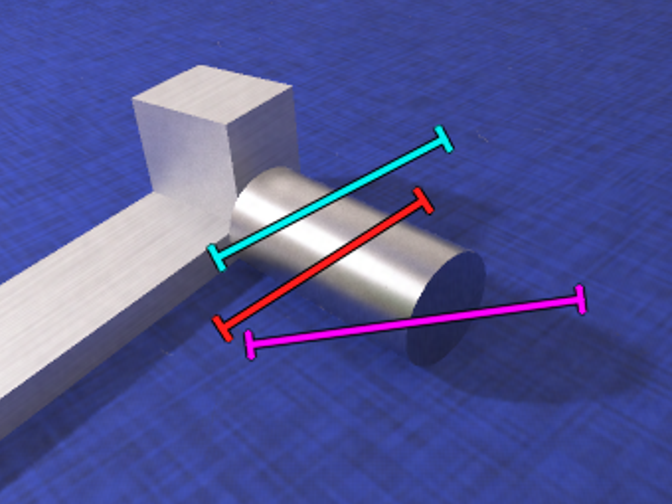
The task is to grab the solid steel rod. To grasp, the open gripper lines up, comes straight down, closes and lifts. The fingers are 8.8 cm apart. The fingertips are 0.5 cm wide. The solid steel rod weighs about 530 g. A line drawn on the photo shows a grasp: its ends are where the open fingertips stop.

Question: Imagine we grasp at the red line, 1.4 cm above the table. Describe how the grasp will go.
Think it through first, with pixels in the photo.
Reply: Open fingertips: (222, 328) and (423, 200)
Way in: clear.
The fingers overlap it by 2.0 cm from their tips.
Width at the pads: 3.4 cm
Once gripped, the pads press on it head-on.
Weight: about 530 g
Center of mass: (349, 258), 0.8 cm horizontally from the middle of where it's gripped
The pads can hold that.
Answer: It's held firmly, and lifts cleanly.
